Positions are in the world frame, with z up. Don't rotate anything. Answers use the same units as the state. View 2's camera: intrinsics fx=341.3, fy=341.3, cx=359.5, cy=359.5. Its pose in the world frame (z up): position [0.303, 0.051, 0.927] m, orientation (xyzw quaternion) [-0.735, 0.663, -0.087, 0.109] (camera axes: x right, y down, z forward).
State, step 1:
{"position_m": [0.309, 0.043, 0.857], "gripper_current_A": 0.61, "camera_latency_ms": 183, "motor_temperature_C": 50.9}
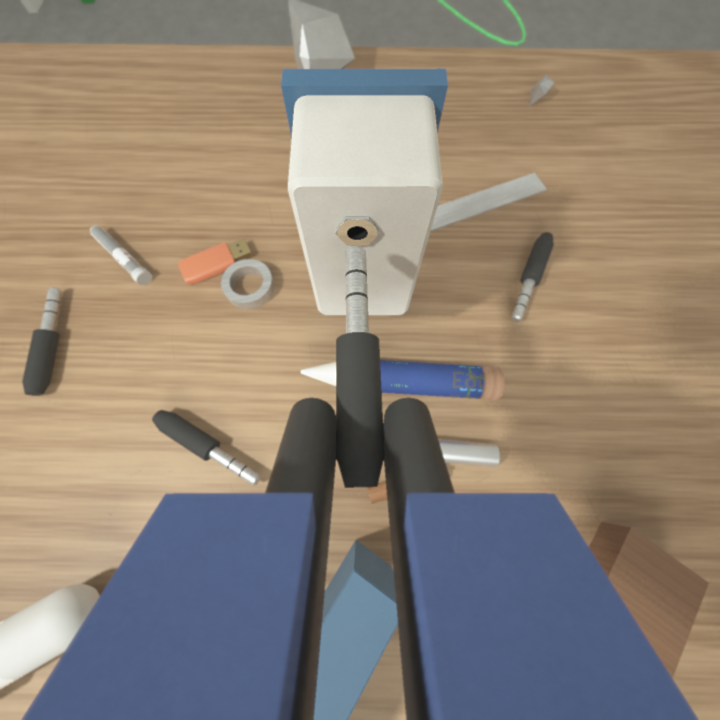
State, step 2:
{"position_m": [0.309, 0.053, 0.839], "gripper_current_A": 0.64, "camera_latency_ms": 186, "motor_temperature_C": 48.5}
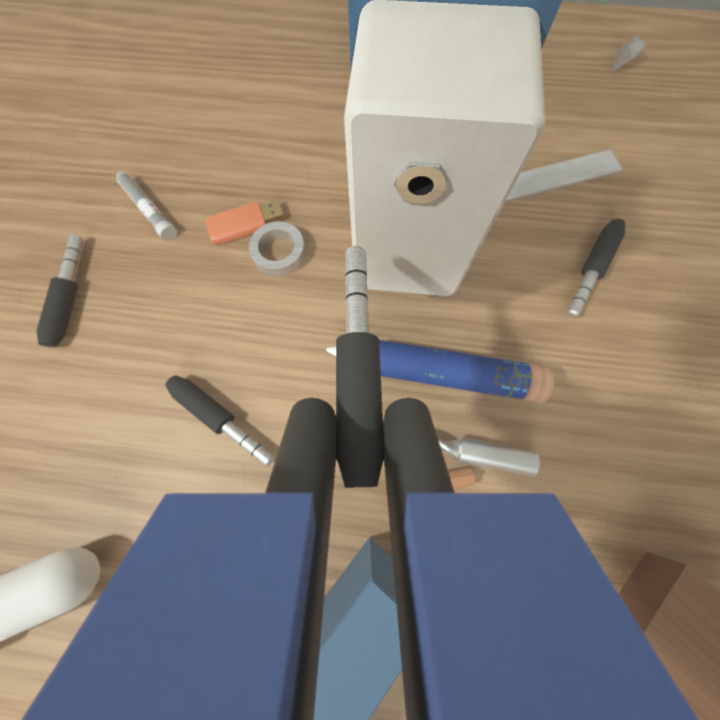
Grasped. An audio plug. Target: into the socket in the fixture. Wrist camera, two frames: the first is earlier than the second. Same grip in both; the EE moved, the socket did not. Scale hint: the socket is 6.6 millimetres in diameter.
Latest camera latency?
186 ms
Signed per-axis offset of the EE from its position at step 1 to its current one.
[0.000, 0.010, -0.018]
